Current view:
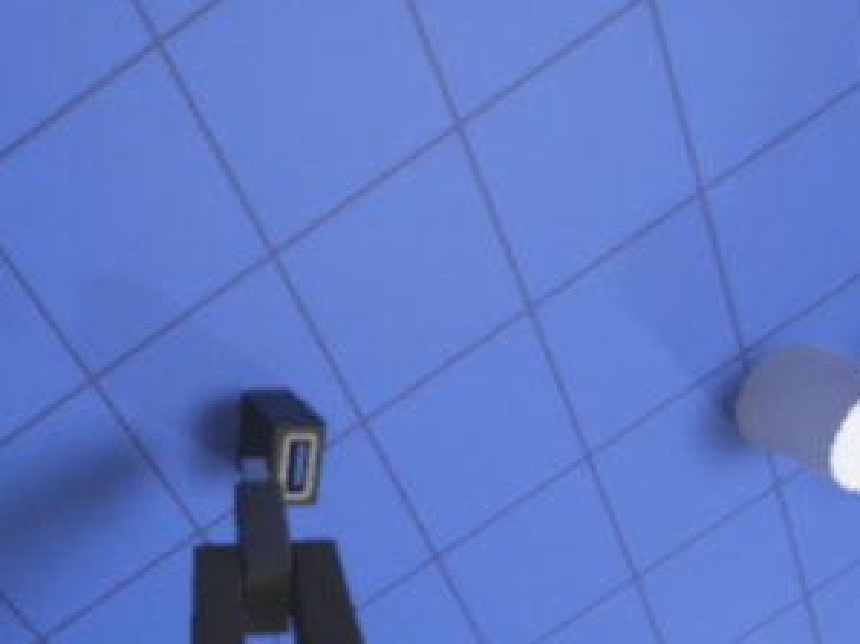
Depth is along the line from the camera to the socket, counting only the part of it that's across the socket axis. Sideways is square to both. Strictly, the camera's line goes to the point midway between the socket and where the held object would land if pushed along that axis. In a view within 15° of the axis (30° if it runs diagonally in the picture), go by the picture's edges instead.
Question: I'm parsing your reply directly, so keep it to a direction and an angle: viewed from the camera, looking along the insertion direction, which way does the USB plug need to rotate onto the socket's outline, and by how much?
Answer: clockwise 7°

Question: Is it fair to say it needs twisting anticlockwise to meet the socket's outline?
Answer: No

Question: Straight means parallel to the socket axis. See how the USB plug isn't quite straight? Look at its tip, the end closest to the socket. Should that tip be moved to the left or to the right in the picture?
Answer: Left

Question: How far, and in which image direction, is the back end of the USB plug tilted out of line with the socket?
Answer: 17° to the left

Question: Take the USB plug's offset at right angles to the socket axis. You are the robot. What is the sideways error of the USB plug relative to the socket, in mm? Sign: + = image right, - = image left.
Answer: -9 mm

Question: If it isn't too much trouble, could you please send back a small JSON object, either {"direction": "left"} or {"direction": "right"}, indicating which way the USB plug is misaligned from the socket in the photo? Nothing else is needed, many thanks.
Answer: {"direction": "left"}

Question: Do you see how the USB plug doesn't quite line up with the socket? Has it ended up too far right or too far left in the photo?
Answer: It's ended up too far left.
